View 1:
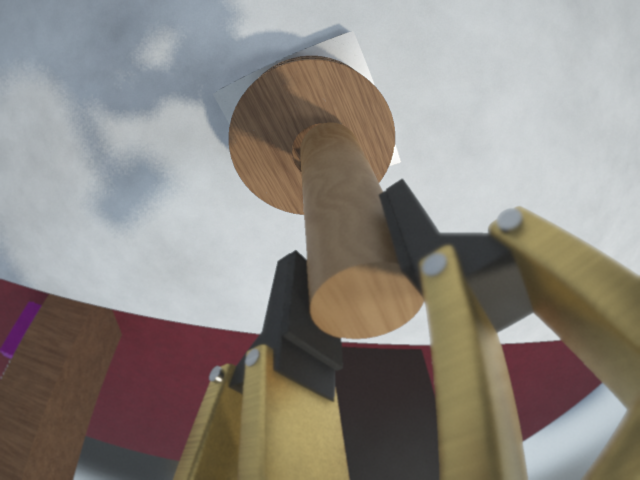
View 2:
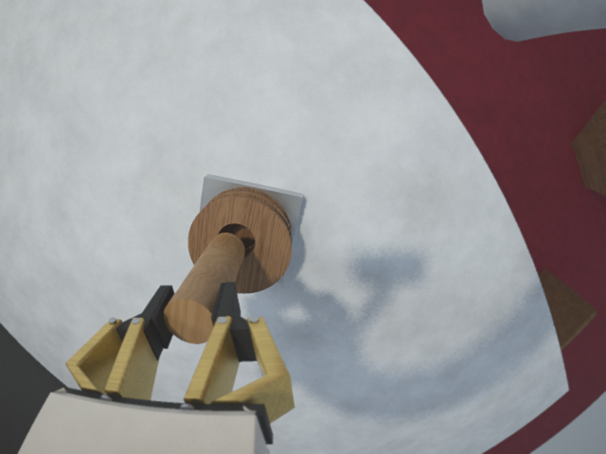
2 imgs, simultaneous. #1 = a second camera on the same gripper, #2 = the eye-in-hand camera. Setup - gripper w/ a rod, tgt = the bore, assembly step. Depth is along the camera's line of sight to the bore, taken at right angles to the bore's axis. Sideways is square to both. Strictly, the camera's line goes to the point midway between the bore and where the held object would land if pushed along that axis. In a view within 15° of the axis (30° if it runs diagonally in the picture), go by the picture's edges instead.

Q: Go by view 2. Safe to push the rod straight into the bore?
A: Not yet. Shift the rod 3.9 mm right and 4.7 mm towards the camera. Then push it straight in.
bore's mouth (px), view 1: (322, 152)
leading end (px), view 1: (329, 150)
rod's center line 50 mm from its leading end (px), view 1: (343, 200)
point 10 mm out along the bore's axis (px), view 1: (323, 159)
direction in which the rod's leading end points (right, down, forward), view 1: [-0.08, -0.62, 0.78]
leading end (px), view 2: (227, 249)
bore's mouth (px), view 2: (235, 241)
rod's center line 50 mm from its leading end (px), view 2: (212, 278)
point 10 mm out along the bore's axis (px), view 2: (233, 246)
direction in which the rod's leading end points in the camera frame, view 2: [-0.02, -0.32, 0.95]
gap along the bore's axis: 11.0 mm
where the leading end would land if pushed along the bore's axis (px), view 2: (229, 244)
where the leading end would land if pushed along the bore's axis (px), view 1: (328, 143)
